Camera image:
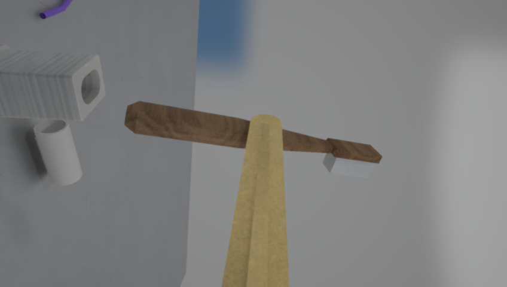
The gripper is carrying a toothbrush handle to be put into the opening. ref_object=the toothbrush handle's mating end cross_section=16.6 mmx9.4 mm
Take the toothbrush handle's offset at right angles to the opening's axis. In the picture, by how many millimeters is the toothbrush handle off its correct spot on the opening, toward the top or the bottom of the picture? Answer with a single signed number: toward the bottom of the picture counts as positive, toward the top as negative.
+10 mm
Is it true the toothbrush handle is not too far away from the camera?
Yes
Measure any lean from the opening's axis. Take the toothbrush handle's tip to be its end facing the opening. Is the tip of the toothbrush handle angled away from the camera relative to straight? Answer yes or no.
no
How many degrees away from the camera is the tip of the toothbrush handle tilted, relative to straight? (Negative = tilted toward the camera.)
-15°
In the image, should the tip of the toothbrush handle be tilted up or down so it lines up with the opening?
down
